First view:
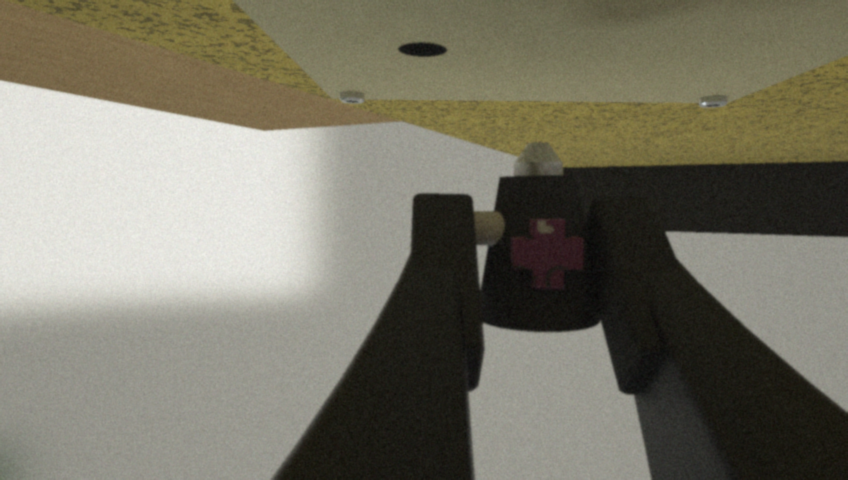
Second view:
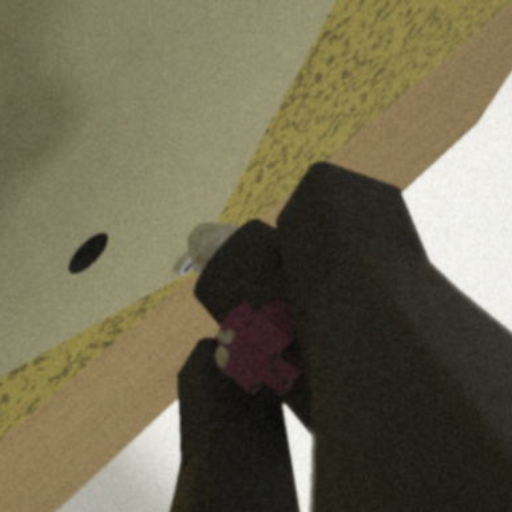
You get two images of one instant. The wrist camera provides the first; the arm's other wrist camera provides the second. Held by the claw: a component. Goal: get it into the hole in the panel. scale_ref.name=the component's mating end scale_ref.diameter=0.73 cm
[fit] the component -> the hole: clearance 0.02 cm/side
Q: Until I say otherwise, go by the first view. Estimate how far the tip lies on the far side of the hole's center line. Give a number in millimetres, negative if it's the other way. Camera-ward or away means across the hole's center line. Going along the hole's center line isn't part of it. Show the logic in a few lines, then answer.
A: The first view: tip at (538, 143), hole at (422, 49)
The second view: tip at (195, 232), hole at (88, 253)
Let g be the gap along the axis, d the offset away from the first view's camera, and s the offset to the right in the first view
s ≈ 18.1 mm
In the first view it looks 13.0 mm out along the axis: 0.96 g + 0.28 d - 0.03 s = 13.0
In the second view it looks -10.6 mm across the axis (down is positive): -0.75 d - 0.66 s = -10.6
Solving: g = 14.6 mm, d = -1.8 mm
=> -1.8
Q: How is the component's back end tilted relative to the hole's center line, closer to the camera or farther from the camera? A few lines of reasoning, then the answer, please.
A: If it were straight, the component would be seen about 83° from end-on
It's seen about 85° from end-on
Its back end leans 85 - 83 = 2° farther from the camera, so its tip points closer to the camera
=> Farther
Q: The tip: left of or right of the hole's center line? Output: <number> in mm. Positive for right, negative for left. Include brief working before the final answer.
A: Tip at (538, 143), hole at (422, 49)
Gap along the axis ≈ 14.6 mm
Pushed straight in, it lands at (541, 45)
Its miss has a component of 118.3 px right
Scale that way ≈ 6.54 px/mm
Offset = 118.3 / 6.54 = 18.1 mm
=> 18.1
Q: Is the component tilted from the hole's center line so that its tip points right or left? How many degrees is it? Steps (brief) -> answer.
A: Tip at (538, 143)
20 mm back along its center line: (536, 273)
If it were straight, that would be at (534, 274)
The difference has a component of 3.1 px right
At about 6.58 px/mm, that's 3.1 / 6.58 = 0.5 mm
Its back end leans asin(0.5 / 20) = 1° that way, so its tip points left
=> Left, 1 degree
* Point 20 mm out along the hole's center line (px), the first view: (420, 177)
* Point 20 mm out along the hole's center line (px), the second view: (185, 347)
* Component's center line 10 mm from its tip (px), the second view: (259, 285)
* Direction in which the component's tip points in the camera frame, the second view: [-0.71, -0.64, 0.29]
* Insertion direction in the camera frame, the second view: [-0.68, -0.67, 0.30]
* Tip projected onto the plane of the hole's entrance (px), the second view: (113, 159)
